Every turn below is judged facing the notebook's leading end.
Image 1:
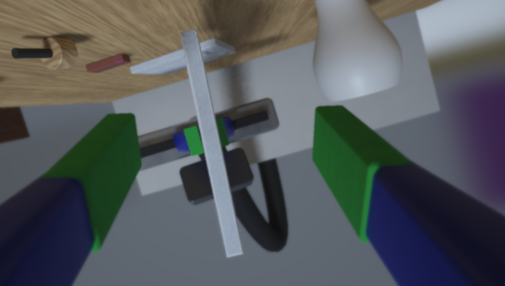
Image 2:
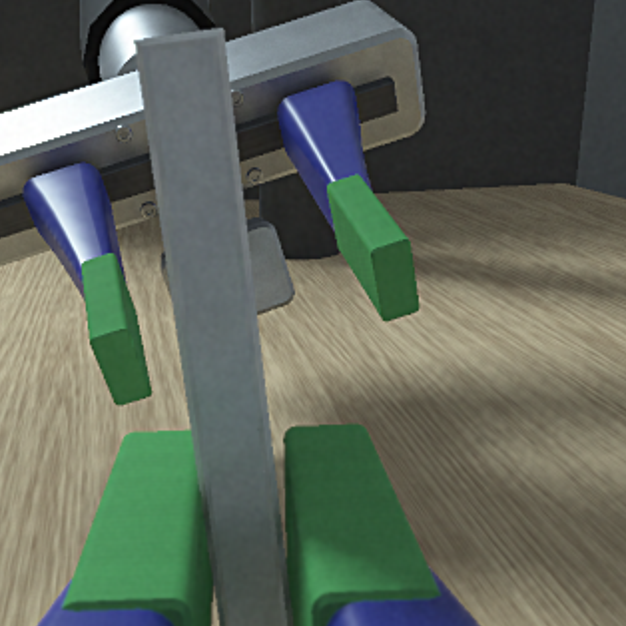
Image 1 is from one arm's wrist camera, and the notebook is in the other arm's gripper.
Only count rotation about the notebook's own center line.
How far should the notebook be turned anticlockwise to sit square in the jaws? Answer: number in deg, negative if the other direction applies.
5
